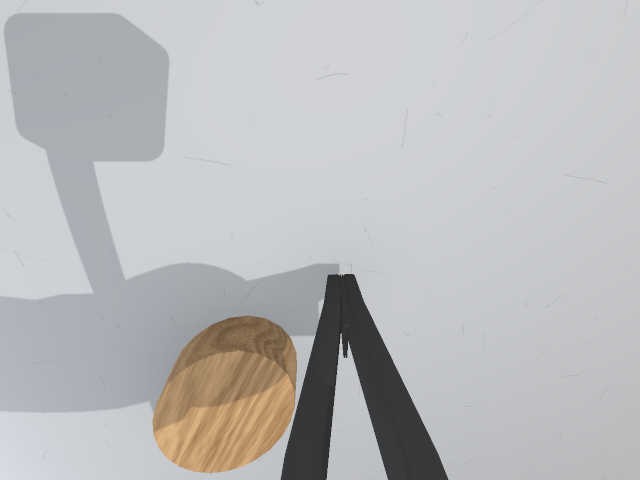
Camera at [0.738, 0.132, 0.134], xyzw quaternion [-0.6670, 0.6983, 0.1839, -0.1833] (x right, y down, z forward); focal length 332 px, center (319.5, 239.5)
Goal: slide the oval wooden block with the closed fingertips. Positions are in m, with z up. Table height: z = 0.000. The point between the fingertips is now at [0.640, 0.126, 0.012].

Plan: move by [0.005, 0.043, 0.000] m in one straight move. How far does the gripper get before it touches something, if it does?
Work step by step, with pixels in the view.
Path of the gripper's tip: [340, 290] to [247, 285]
Height above the table: 0.012 m to 0.012 m
Nothing is in the way.
Answer: All the way
